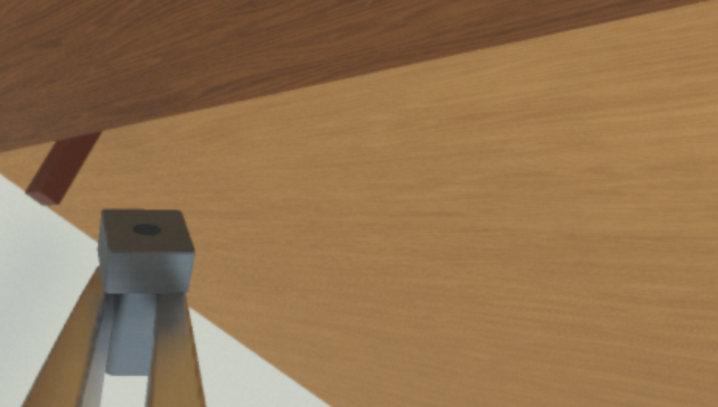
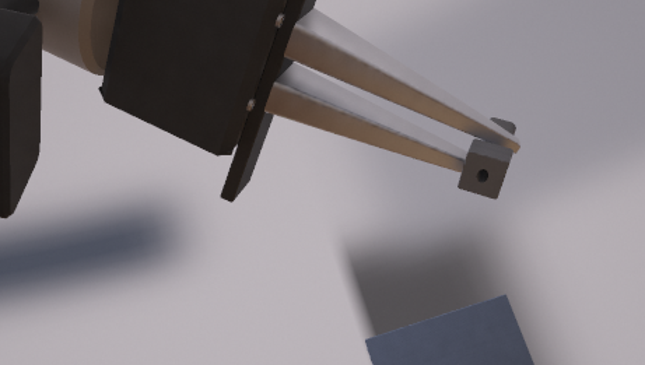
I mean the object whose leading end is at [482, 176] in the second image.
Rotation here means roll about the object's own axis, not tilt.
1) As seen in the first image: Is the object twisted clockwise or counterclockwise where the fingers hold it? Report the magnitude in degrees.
counterclockwise, 12°
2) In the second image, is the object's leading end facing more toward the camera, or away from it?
toward
